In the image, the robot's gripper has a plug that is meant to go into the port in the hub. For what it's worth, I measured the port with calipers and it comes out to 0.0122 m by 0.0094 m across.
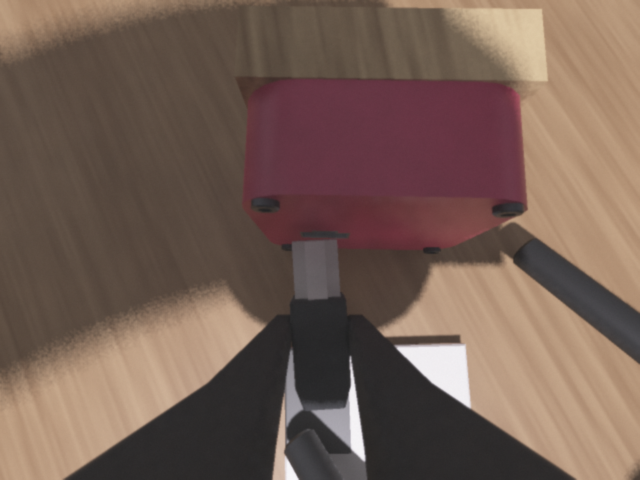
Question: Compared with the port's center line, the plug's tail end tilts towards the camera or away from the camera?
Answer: away

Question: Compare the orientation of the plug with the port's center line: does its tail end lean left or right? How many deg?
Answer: 5 degrees right

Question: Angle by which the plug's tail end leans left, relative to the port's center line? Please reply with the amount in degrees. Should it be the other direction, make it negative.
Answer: -5

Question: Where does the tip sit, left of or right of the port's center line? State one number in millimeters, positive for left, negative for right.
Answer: 2.8

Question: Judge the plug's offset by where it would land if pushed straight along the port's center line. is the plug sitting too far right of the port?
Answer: no

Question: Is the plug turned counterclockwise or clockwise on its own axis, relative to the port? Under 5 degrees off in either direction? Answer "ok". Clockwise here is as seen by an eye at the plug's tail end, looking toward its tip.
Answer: ok

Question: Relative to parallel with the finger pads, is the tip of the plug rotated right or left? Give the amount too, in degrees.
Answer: 4 degrees left

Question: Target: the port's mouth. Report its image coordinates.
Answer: (325, 235)

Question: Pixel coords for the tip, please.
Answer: (314, 239)

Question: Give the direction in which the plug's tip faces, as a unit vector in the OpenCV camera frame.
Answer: [-0.06, -1.00, -0.01]

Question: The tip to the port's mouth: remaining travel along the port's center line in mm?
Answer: 2.0 mm

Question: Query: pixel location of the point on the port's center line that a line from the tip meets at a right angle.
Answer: (324, 242)

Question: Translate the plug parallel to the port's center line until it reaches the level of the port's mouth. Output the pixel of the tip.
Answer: (314, 232)

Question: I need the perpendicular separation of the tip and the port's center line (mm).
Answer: 4.9
